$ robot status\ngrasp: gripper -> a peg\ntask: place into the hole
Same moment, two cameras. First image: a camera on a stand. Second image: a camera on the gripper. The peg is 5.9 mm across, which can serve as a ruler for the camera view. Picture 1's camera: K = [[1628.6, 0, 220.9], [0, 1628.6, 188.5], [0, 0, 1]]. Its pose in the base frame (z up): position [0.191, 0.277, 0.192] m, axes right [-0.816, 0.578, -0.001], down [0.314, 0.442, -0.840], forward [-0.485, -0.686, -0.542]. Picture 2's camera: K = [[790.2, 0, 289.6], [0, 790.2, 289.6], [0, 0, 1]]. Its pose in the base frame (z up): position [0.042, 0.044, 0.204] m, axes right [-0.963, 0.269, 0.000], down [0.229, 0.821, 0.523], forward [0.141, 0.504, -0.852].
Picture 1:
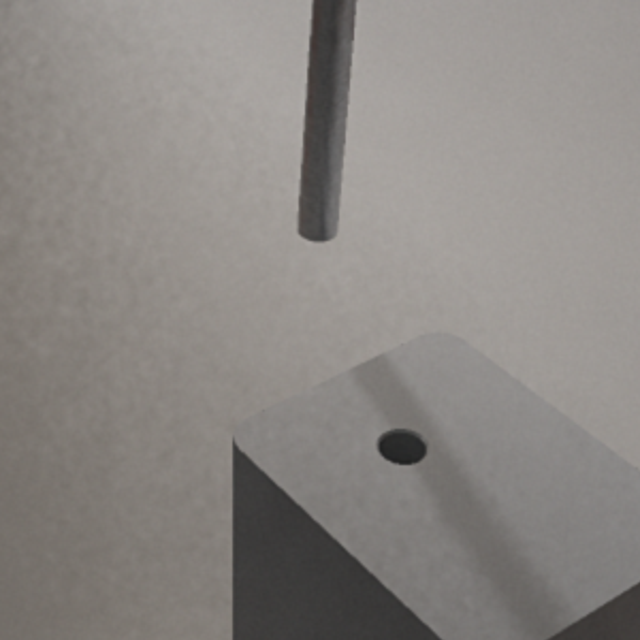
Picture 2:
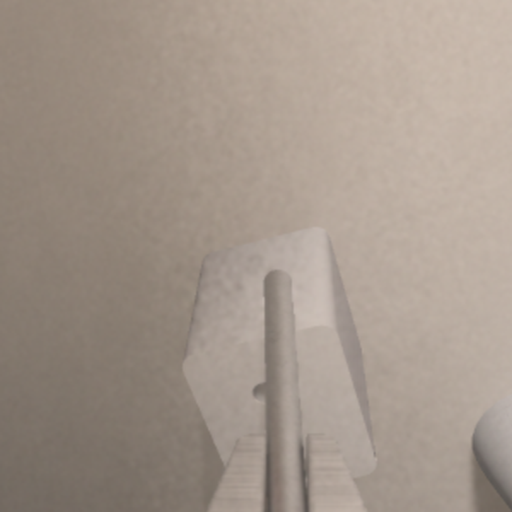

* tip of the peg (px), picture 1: (317,230)
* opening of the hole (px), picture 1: (402,446)
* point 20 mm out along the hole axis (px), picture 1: (412,323)
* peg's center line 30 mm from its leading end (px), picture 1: (331,45)
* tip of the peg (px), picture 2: (277,281)
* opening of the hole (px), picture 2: (265,393)
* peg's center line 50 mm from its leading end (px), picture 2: (284,443)
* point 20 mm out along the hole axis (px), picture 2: (263,449)
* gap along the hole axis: 8.8 mm
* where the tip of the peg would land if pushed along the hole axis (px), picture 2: (278,261)
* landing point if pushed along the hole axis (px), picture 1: (315,279)
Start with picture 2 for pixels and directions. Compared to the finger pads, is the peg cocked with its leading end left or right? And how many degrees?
left, 2°
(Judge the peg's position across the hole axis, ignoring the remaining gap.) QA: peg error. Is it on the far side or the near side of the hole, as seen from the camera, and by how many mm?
Near side, 37.6 mm
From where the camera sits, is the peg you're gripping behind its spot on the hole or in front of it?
In front
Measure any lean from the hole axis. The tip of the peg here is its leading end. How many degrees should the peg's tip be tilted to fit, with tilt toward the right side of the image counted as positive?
2°
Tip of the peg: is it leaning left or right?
Left.
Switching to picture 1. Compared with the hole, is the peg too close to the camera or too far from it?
Too far
